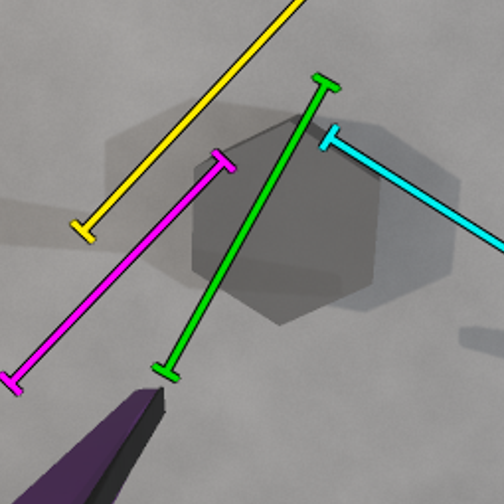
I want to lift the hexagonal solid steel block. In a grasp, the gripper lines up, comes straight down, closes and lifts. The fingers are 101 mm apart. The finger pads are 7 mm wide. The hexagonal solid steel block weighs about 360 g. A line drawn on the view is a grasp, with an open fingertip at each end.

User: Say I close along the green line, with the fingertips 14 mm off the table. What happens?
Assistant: It's held firmly, and lifts cleanly.
